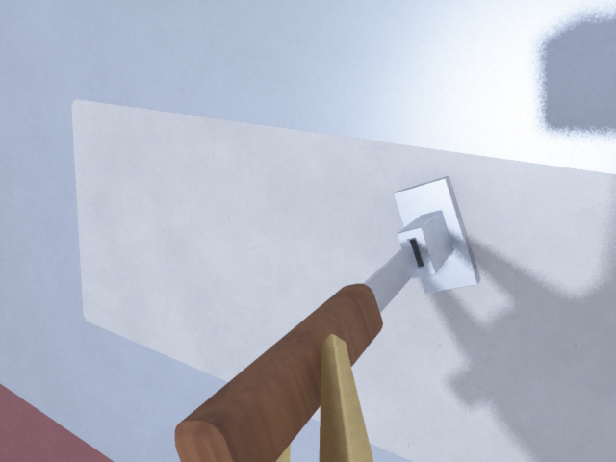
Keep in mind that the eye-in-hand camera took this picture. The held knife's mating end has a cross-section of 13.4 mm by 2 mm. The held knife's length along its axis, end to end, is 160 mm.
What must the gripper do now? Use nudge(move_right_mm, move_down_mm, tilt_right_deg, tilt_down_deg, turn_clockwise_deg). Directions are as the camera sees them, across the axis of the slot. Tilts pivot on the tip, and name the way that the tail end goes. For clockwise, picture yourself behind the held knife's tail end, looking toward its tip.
nudge(-0.1, 0.3, 0, 0, 0)
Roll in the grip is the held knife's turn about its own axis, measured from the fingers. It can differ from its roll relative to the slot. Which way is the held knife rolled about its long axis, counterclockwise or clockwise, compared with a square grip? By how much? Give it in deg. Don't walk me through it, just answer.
clockwise, 25.6 degrees
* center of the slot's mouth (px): (416, 253)
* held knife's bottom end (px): (413, 255)
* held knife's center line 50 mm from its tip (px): (380, 289)
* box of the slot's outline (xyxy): [408, 239, 423, 267]
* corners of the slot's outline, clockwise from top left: (408, 240), (414, 239), (423, 266), (417, 267)
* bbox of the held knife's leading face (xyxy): [409, 246, 417, 264]
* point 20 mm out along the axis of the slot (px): (404, 265)
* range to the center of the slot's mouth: 24.4 cm
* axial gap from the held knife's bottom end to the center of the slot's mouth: 4.9 mm
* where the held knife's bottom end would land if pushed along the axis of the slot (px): (416, 253)
